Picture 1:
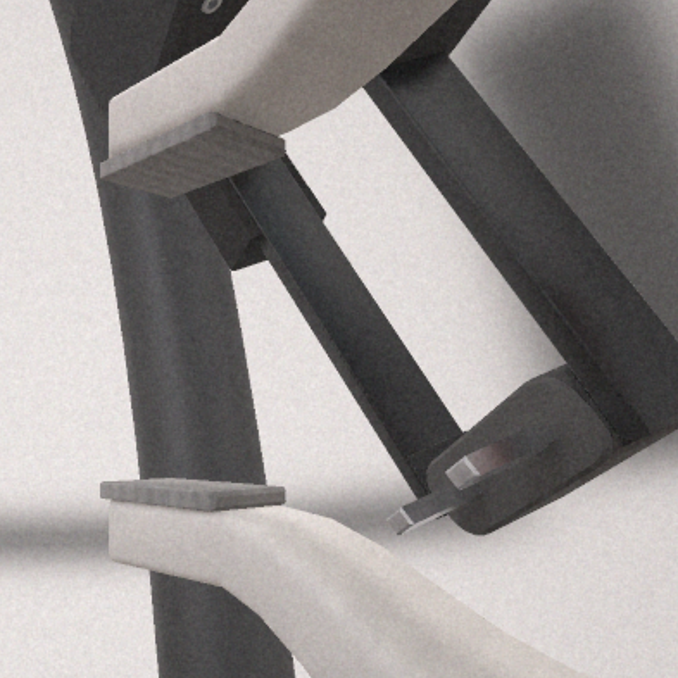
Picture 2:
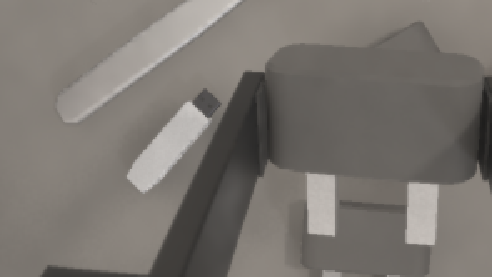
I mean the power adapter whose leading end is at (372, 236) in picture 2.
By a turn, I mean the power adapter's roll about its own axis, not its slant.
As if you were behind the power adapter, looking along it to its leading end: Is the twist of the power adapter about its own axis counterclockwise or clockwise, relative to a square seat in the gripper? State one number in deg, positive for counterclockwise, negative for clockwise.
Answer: -8.8
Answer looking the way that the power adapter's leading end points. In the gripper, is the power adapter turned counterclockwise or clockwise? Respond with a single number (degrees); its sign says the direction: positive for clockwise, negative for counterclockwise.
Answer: 8.8
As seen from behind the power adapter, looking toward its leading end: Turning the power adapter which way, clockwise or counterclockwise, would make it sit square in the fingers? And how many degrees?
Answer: 8.8 degrees counterclockwise
